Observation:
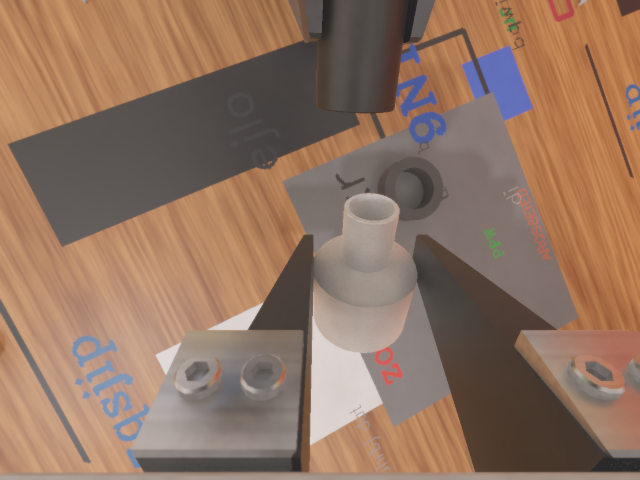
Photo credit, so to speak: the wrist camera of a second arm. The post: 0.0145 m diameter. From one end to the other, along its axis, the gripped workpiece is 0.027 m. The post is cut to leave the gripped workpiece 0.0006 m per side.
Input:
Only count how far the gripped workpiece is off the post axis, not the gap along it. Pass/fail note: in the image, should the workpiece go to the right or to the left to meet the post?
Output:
To the right

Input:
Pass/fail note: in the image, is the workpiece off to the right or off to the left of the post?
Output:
Off to the left

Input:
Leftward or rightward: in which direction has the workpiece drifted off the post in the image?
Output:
Leftward

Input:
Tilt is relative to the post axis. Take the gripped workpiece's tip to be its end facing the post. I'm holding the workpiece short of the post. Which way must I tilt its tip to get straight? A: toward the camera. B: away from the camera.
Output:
B

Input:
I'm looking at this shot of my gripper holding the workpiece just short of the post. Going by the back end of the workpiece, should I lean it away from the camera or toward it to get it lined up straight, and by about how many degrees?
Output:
Toward the camera, 10.9°

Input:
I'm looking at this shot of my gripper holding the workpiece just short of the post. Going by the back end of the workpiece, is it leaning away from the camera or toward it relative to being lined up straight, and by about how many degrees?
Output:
Away from the camera, 10.9°

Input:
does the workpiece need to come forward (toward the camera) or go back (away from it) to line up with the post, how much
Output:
forward, 15 mm
